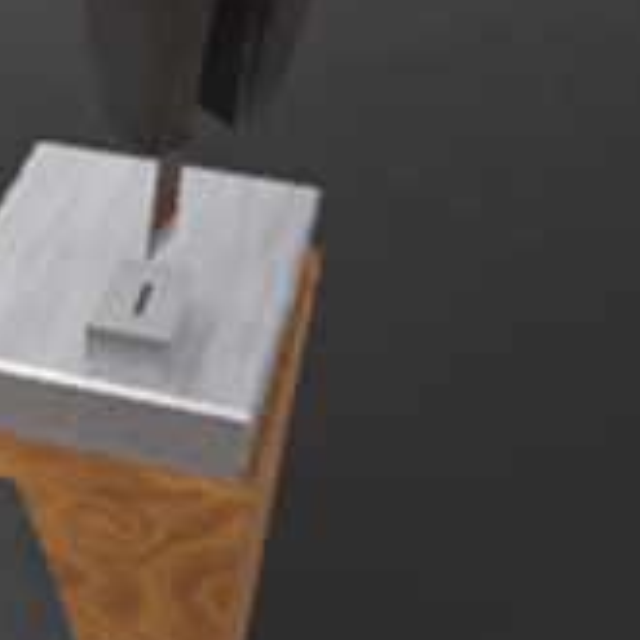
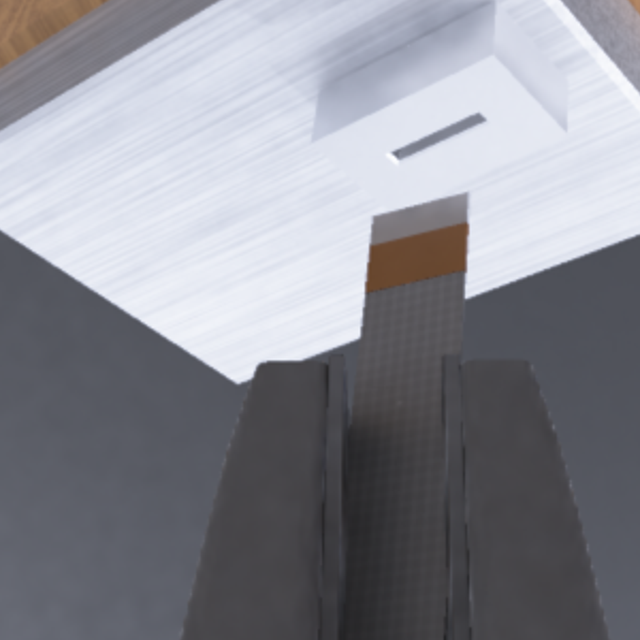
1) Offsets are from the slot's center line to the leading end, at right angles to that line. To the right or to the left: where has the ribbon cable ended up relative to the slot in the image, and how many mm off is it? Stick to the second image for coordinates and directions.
To the left, 1.1 mm

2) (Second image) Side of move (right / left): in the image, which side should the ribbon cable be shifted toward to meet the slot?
Right

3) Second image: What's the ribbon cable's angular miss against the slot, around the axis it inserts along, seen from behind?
11 degrees clockwise

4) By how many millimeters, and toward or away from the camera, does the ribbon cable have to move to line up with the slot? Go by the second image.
1.4 mm away from the camera.

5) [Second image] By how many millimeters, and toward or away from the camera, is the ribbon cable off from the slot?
1.4 mm toward the camera.

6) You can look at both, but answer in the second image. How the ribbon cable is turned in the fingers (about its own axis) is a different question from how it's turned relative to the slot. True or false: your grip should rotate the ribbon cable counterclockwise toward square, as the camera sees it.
False

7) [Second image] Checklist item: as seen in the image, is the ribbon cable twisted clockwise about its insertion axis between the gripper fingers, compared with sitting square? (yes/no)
No
